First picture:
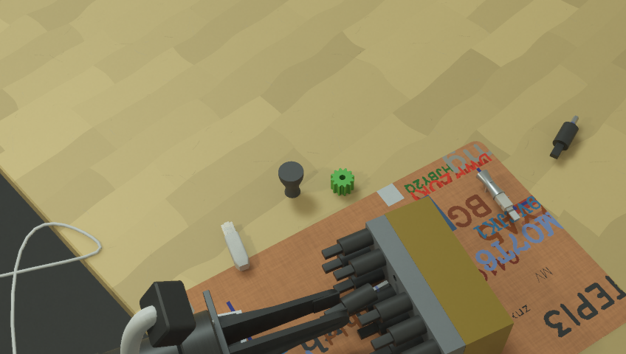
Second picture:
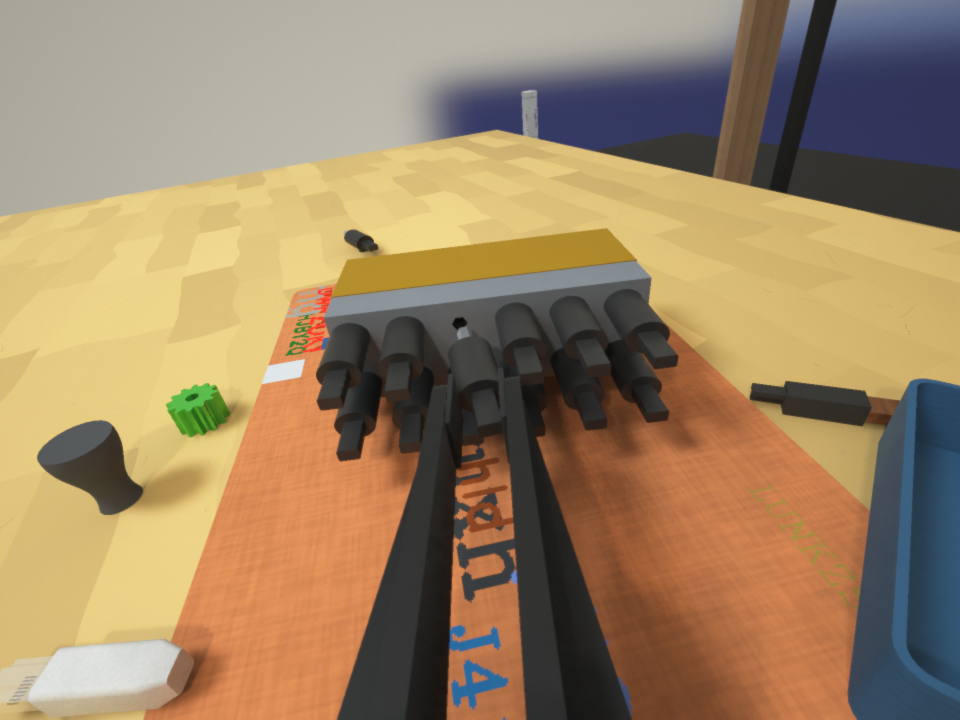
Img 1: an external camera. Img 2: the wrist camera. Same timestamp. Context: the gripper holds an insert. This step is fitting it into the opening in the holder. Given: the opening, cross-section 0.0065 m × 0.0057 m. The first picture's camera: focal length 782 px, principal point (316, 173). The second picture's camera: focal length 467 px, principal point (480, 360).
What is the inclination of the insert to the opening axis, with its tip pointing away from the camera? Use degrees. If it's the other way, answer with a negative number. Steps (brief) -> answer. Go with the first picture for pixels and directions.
If it were straight, the insert would be seen about 75° from end-on
It's seen about 73° from end-on
Its back end leans 75 - 73 = 2° nearer to the camera, so its tip points further from the camera
Answer: 2
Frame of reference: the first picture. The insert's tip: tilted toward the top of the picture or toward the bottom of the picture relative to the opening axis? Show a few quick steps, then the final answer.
Tip at (387, 283)
30 mm back along its center line: (358, 299)
If it were straight, that would be at (357, 296)
The difference has a component of 3.1 px toward the bottom of the picture
At about 1.17 px/mm, that's 3.1 / 1.17 = 2.6 mm
Its back end leans asin(2.6 / 30) = 5° that way, so its tip points toward the top of the picture
Answer: up
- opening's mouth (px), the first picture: (394, 278)
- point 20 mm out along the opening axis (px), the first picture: (374, 286)
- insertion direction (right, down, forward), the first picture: [0.91, -0.35, 0.24]
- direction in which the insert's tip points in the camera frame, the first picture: [0.86, -0.42, 0.28]
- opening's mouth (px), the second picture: (459, 323)
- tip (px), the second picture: (464, 332)
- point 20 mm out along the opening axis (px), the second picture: (461, 347)
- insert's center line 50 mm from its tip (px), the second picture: (484, 405)
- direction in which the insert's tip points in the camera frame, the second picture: [-0.17, -0.54, 0.82]
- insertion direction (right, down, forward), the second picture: [-0.07, -0.55, 0.83]
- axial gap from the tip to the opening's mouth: 8.1 mm
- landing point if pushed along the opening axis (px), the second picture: (463, 323)
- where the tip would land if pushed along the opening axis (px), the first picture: (395, 279)
